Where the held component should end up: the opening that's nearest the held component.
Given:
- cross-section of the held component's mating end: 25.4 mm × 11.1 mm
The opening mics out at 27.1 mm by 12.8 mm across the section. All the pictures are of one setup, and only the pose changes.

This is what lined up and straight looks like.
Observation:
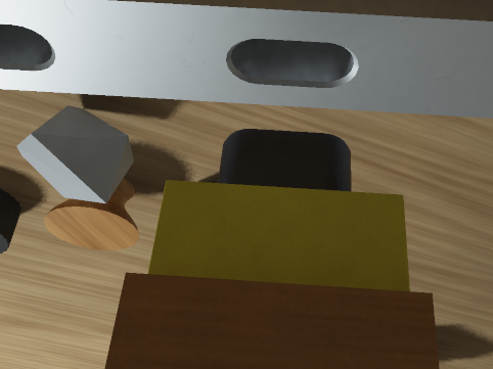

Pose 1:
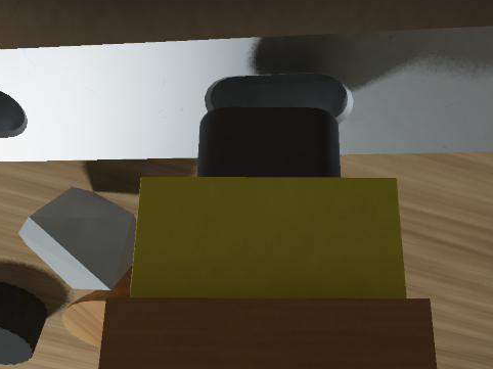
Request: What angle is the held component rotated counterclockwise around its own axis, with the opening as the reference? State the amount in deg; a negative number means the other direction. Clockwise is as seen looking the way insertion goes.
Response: -8
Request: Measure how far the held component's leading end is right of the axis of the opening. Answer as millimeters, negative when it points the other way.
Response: -1
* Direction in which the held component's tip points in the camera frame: [0.00, -0.91, 0.42]

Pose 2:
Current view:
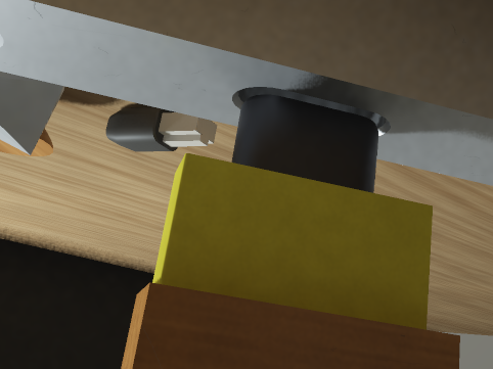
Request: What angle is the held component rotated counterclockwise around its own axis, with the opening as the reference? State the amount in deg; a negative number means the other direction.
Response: 0
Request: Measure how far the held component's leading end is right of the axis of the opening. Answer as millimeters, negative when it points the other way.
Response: 0
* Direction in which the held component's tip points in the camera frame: [0.14, -0.93, 0.35]

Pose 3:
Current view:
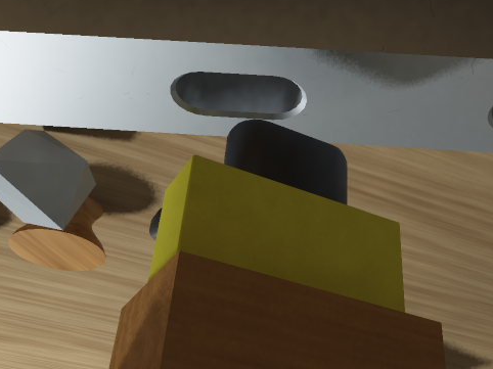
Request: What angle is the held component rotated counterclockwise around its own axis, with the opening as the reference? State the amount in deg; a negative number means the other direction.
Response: -27
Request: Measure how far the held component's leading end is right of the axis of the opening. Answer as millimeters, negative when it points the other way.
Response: 11
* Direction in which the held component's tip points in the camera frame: [0.06, -0.80, 0.60]
